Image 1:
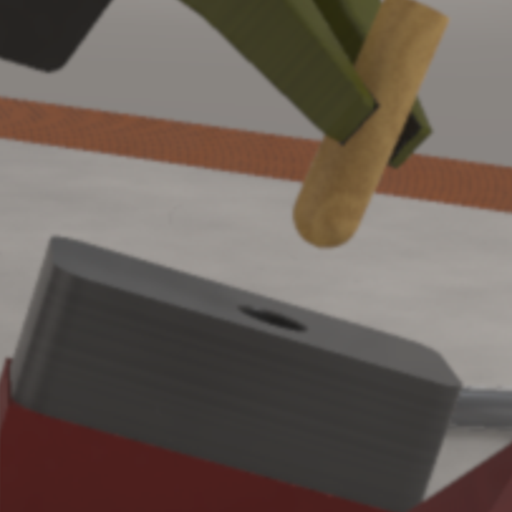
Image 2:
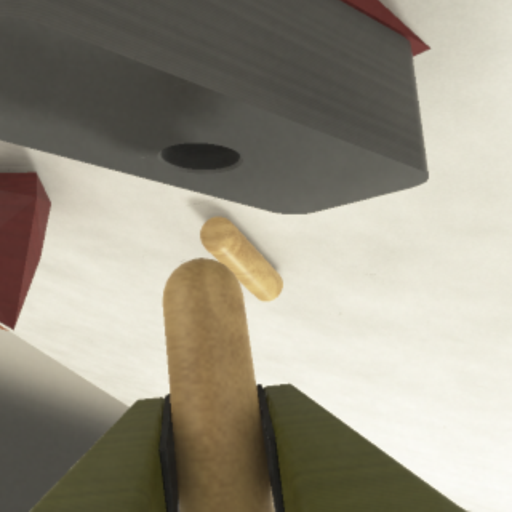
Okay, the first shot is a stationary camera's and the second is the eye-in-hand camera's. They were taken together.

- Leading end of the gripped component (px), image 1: [313, 245]
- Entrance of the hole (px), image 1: [272, 318]
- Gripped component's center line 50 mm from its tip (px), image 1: [398, 50]
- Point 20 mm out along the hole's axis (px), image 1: [298, 239]
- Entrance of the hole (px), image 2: [200, 159]
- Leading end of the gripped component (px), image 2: [198, 259]
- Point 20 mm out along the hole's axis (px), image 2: [196, 254]
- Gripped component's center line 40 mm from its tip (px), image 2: [224, 490]
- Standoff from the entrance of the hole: 20.1 mm
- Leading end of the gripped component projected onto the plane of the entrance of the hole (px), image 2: [201, 166]
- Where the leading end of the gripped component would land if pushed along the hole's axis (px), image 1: [286, 325]
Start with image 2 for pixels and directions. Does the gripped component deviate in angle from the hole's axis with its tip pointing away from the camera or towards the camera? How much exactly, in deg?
Away, 1 degree
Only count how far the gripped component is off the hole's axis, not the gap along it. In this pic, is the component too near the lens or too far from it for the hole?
Too far
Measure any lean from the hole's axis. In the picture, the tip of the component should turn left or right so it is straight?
right
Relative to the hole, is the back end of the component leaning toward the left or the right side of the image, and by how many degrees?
Toward the right side, 9 degrees
